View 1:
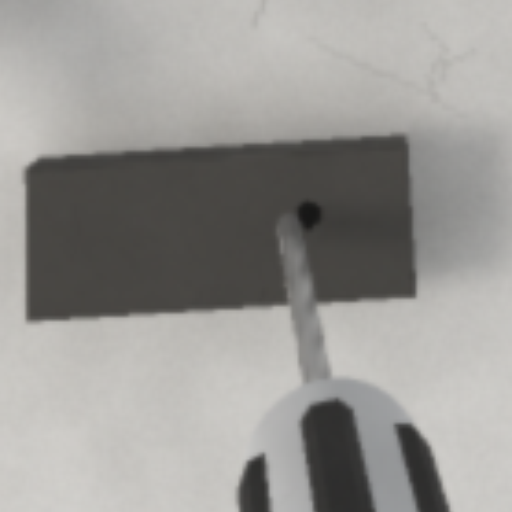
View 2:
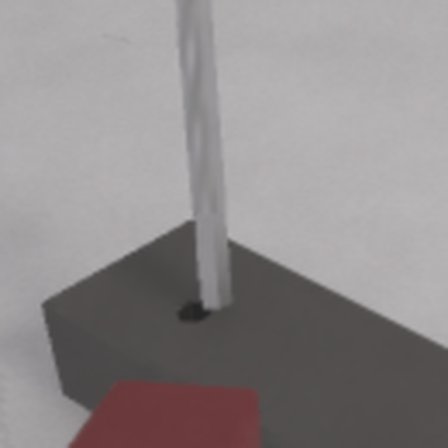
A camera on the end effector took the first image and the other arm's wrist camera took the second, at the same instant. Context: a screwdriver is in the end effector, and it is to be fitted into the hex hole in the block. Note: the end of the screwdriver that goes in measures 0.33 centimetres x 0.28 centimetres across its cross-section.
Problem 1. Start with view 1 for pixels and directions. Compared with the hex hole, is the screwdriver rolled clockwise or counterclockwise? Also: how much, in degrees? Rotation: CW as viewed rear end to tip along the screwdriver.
Unclear from this view: somewhere between 9° clockwise and 26° counterclockwise. A closer look or another angle would help.

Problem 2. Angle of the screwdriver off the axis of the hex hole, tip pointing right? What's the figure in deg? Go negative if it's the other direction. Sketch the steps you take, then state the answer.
Tip at (288, 224)
50 mm back along its center line: (316, 379)
If it were straight, that would be at (265, 302)
The difference has a component of 51.4 px right
At about 9.17 px/mm, that's 51.4 / 9.17 = 5.6 mm
Its rear end leans asin(5.6 / 50) = 6° that way, so its tip points left
So: -6

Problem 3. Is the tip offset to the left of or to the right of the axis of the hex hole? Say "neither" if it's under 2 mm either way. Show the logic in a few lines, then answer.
Tip at (288, 224), hex hole at (309, 215)
Gap along the axis ≈ 1.7 mm
Pushed straight in, it lands at (288, 222)
Its miss has a component of 20.3 px left
Scale that way ≈ 7.31 px/mm
Offset = 20.3 / 7.31 = 2.8 mm
So: Left

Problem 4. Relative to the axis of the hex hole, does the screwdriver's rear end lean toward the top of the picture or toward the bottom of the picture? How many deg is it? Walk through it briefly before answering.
Tip at (288, 224)
50 mm back along its center line: (316, 379)
If it were straight, that would be at (265, 302)
The difference has a component of 79.1 px toward the bottom of the picture
At about 10.03 px/mm, that's 79.1 / 10.03 = 7.9 mm
Its rear end leans asin(7.9 / 50) = 9° that way, so its tip points toward the top of the picture
So: 9° down

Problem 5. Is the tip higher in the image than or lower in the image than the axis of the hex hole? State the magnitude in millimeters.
0.9 mm lower

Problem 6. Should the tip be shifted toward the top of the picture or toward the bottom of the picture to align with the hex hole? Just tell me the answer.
Up

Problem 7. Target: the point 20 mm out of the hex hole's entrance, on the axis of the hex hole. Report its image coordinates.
(303, 241)

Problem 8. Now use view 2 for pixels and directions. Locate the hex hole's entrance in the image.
(194, 310)

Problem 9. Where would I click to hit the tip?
(216, 303)

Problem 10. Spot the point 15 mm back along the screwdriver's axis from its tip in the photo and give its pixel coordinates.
(205, 159)

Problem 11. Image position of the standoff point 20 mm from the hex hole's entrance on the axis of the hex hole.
(164, 134)

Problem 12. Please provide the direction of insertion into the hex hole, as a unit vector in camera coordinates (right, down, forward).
[0.03, 0.86, 0.51]

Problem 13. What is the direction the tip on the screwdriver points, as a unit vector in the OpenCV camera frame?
[0.00, 0.94, 0.34]

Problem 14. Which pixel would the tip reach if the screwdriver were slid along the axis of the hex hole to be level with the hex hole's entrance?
(218, 317)

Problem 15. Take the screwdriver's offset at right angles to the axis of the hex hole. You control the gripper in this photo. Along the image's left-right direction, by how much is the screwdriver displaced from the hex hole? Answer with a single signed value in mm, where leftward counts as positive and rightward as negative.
-2.2 mm
